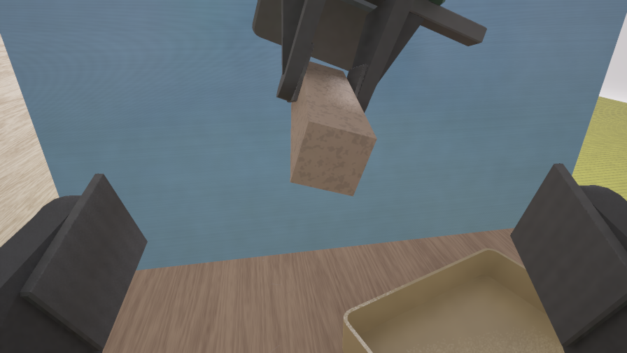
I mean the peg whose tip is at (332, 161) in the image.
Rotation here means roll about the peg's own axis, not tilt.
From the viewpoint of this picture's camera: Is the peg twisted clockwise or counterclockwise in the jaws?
counterclockwise
